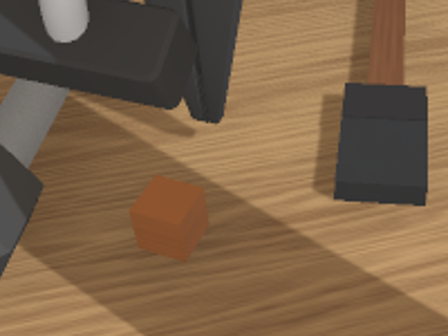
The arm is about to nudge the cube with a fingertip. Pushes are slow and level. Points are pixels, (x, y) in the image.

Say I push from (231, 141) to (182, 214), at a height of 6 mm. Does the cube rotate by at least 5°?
No
